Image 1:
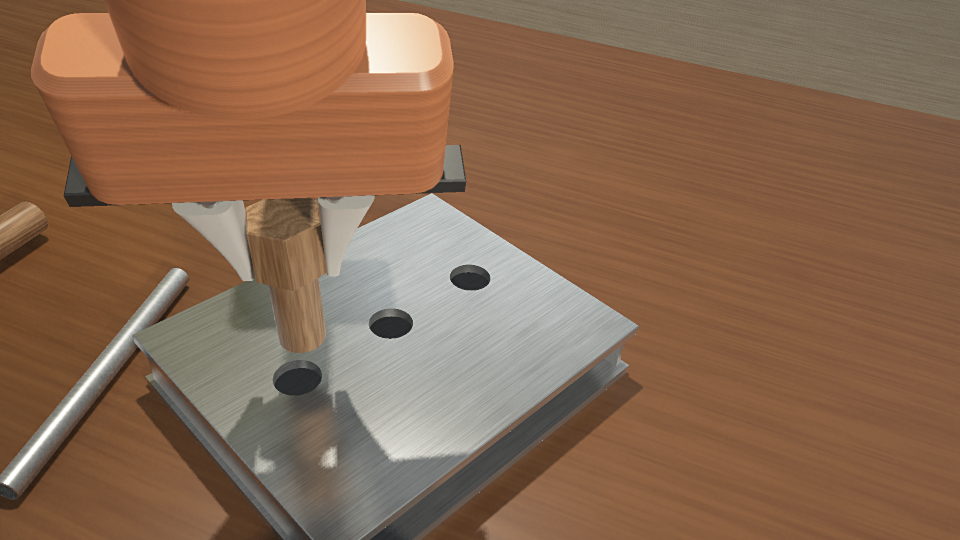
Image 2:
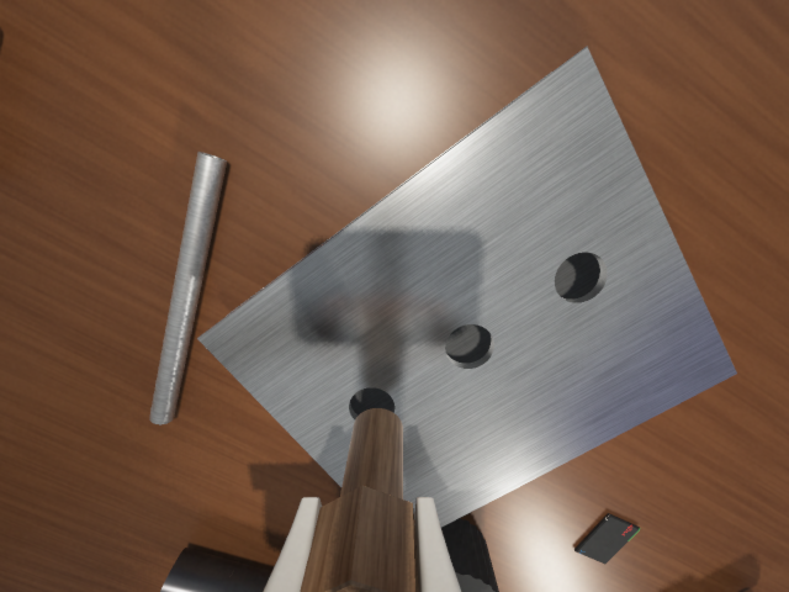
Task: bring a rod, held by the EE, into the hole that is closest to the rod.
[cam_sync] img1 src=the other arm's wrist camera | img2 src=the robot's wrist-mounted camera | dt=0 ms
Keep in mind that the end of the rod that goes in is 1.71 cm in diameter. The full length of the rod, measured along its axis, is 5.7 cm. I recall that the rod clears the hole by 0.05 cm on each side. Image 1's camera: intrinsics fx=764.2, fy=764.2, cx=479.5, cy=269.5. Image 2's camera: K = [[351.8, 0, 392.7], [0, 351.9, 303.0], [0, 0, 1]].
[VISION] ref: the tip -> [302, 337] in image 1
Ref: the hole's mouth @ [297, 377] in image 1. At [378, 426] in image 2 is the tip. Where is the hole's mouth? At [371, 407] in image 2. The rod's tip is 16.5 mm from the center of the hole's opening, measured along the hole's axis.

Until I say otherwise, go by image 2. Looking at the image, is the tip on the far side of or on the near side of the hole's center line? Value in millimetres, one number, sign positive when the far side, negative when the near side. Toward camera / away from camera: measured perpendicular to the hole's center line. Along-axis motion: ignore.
-4

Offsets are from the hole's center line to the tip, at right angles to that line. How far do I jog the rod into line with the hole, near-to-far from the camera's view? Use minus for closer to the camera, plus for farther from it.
+4 mm

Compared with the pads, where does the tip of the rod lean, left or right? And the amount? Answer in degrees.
1.4° right

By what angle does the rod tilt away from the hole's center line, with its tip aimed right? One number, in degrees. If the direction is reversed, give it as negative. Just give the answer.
1.1

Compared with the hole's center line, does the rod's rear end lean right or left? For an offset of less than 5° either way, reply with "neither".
neither

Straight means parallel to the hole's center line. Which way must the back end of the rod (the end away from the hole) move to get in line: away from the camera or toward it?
Toward it

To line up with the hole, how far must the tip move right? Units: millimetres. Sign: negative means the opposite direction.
-3

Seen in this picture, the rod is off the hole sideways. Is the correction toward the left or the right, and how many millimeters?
Toward the left, 3 mm

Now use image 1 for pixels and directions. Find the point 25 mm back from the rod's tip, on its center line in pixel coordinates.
[294, 288]

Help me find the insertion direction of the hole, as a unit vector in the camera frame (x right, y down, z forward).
[-0.06, 0.77, 0.63]

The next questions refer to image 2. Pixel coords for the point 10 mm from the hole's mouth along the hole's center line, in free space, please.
[370, 423]

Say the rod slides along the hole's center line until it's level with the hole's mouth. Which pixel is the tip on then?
[380, 399]

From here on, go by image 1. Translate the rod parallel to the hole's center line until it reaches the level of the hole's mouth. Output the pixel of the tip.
[306, 369]

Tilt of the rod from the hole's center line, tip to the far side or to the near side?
Far side

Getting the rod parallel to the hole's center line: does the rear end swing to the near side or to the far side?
Far side
